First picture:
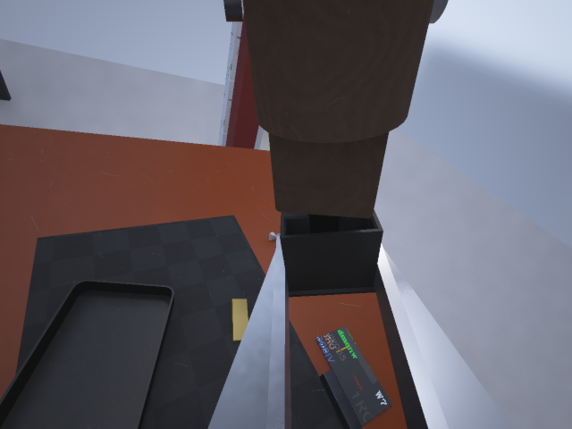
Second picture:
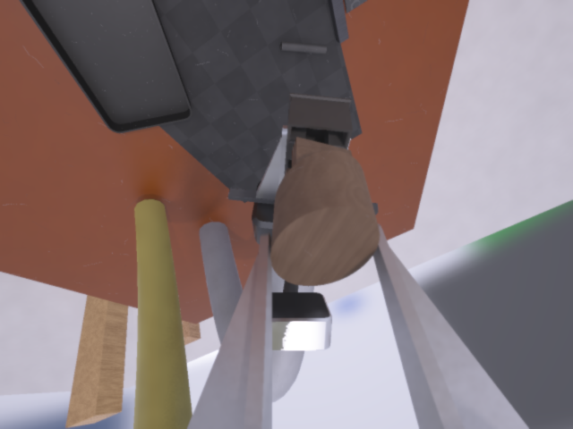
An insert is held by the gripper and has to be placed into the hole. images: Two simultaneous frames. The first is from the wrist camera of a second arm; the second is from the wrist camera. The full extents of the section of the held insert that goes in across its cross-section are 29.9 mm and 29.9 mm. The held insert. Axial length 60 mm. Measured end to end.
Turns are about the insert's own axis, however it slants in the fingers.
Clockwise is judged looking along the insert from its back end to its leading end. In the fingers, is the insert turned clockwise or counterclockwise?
clockwise
